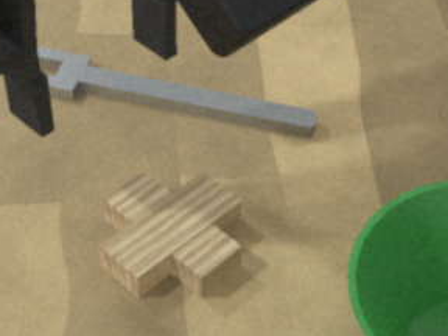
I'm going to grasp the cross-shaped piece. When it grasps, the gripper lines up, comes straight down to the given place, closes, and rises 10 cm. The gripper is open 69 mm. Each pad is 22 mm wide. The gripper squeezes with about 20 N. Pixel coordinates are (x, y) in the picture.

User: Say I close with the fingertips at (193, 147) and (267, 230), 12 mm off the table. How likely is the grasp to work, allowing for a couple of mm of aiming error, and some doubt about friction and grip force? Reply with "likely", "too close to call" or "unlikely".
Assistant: likely
